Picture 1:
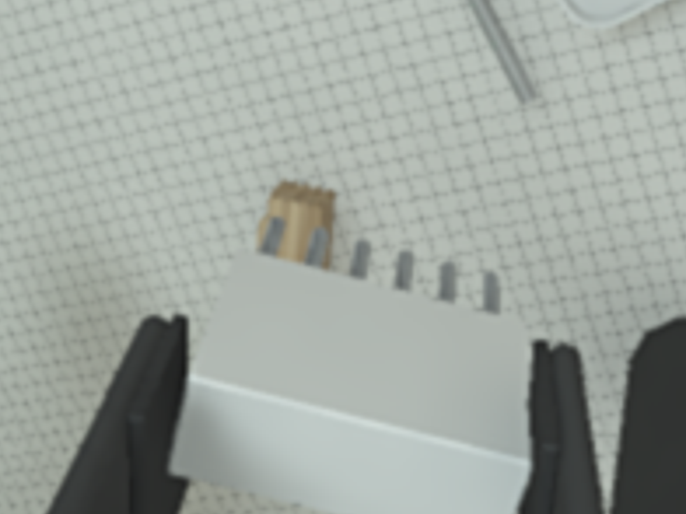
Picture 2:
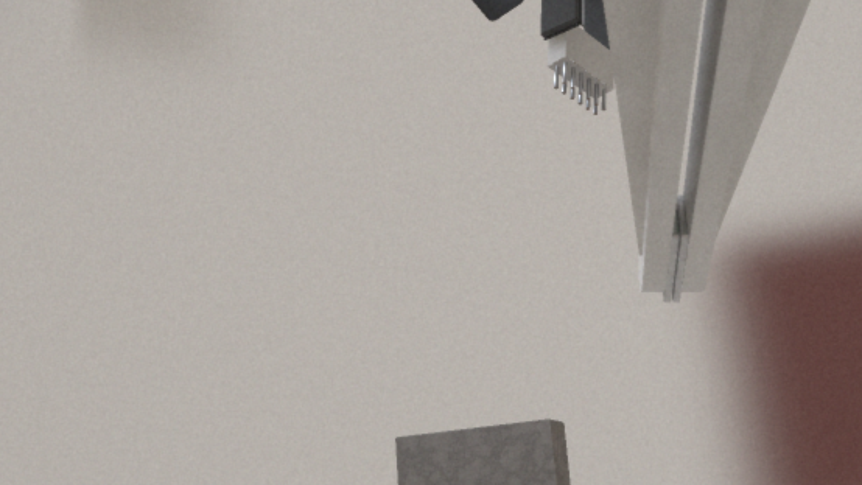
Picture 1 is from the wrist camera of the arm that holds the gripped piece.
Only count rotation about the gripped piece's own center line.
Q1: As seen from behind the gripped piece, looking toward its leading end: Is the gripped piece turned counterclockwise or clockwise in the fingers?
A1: clockwise
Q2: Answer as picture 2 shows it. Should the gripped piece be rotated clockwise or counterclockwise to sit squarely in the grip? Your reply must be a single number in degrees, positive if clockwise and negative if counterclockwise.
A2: 12.2
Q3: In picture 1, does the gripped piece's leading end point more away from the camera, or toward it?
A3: away
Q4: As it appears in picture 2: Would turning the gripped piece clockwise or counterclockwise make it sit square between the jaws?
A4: clockwise
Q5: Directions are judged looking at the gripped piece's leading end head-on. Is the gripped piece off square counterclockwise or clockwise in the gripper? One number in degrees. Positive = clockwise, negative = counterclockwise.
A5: -12.2
